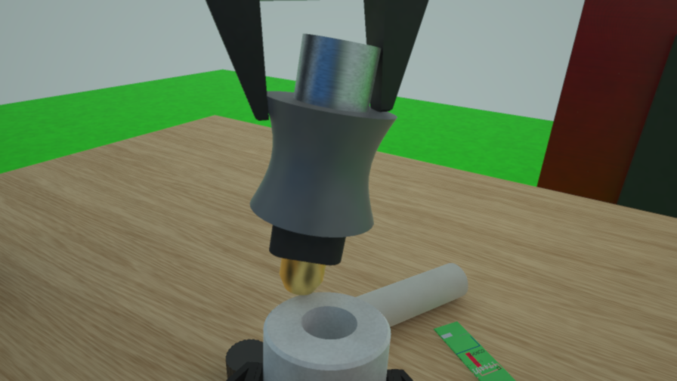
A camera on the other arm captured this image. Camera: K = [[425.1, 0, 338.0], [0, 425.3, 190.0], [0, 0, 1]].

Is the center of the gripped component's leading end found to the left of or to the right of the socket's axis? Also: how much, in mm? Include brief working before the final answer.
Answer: Tip at (299, 286), socket at (329, 321)
Gap along the axis ≈ 1.6 mm
Pushed straight in, it lands at (299, 291)
Its miss has a component of 31.1 px left
Scale that way ≈ 3.53 px/mm
Offset = 31.1 / 3.53 = 8.8 mm
=> 8.8 mm left
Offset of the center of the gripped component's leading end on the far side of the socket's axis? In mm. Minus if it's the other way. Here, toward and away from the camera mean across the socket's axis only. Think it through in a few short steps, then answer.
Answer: Tip at (299, 286), socket at (329, 321)
Gap along the axis ≈ 1.6 mm
Pushed straight in, it lands at (299, 291)
Its miss has a component of 29.5 px to the far side
Scale that way ≈ 1.95 px/mm
Offset = 29.5 / 1.95 = 15.1 mm
=> 15.1
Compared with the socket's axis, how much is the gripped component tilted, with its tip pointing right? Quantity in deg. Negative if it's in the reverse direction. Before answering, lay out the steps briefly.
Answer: Tip at (299, 286)
50 mm back along its center line: (328, 121)
If it were straight, that would be at (304, 118)
The difference has a component of 23.4 px right
At about 3.79 px/mm, that's 23.4 / 3.79 = 6.2 mm
Its rear end leans asin(6.2 / 50) = 7° that way, so its tip points left
=> -7
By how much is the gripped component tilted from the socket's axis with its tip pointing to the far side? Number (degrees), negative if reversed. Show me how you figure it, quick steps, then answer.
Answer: If it were straight, the gripped component would be seen about 60° from end-on
It's seen about 60° from end-on
Its rear end leans 60 - 60 = 0°
=> 0
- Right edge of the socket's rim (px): (357, 322)
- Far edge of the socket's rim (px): (329, 306)
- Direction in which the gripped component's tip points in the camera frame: [-0.18, 0.94, 0.29]
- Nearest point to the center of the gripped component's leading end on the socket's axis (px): (329, 316)
